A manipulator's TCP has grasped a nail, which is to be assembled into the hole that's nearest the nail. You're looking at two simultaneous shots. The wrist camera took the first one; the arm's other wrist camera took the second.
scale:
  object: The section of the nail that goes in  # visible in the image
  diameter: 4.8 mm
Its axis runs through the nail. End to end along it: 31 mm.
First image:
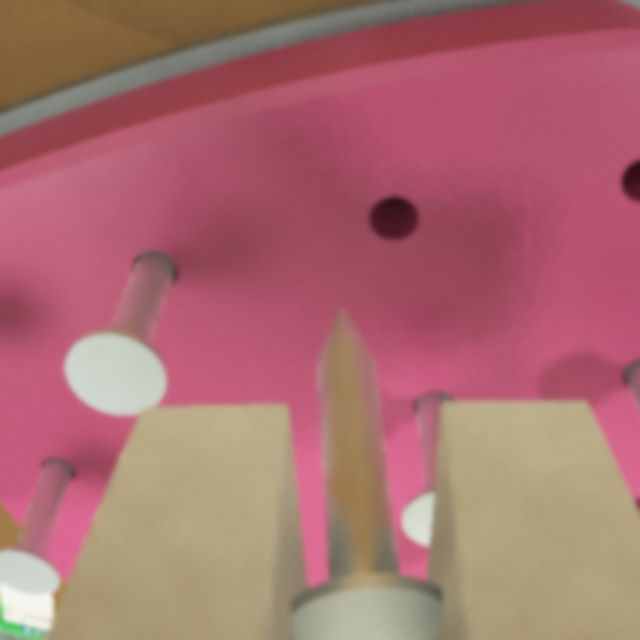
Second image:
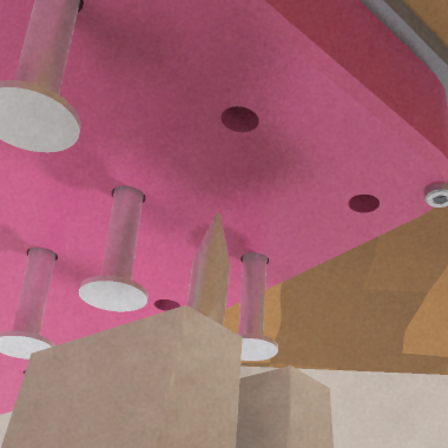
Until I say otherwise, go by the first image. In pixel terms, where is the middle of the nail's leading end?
[341, 310]
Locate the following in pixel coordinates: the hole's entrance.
[394, 218]
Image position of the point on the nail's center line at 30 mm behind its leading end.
[367, 618]
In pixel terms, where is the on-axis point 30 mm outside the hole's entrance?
[409, 387]
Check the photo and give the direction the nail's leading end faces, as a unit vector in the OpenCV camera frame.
[-0.06, -0.78, 0.62]
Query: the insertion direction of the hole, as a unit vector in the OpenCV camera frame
[0.01, -0.71, 0.70]
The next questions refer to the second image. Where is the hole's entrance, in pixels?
[240, 119]
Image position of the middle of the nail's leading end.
[218, 214]
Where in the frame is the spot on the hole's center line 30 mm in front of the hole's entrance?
[228, 290]
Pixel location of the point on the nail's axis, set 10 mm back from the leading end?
[209, 283]
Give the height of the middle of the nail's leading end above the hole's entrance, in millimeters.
22 mm
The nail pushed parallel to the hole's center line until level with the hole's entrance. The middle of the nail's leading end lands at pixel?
[228, 91]
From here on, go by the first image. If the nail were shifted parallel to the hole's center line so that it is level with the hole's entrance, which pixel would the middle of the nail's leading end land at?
[343, 202]
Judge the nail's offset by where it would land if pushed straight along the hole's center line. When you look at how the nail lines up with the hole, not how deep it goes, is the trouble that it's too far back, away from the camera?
No
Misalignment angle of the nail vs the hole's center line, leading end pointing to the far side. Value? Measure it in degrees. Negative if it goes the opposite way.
-6
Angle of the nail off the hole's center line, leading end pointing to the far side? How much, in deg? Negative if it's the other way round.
-6
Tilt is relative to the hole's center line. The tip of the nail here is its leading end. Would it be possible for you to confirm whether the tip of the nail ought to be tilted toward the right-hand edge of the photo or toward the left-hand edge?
It ought to be tilted toward the right-hand edge.
